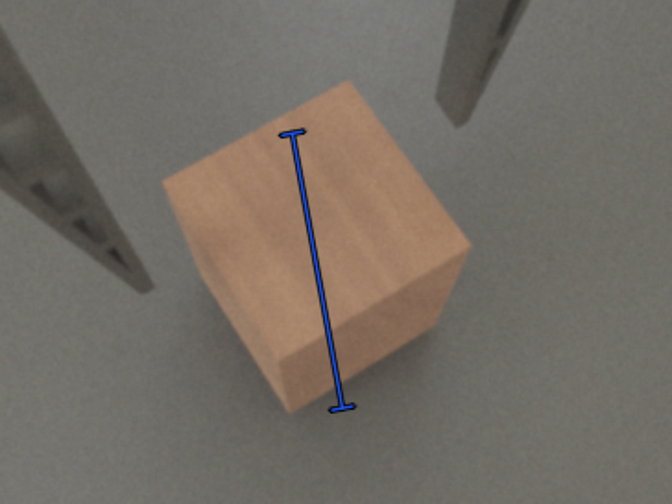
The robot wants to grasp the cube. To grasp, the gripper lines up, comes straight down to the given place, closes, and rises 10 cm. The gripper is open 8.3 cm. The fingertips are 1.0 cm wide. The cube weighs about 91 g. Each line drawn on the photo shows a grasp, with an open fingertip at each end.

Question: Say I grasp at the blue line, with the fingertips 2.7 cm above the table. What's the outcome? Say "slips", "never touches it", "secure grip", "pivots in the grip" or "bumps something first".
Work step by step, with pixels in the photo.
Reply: Open fingertips: (292, 133) and (342, 408)
Way in: clear.
The fingers overlap it by 2.7 cm from their tips.
Width at the pads: 6.1 cm
Once gripped, the pads press on it about 20° from head-on.
Weight: about 91 g
Center of mass: (316, 263), 0.1 cm horizontally from the middle of where it's gripped
The pads can hold that.
Answer: secure grip
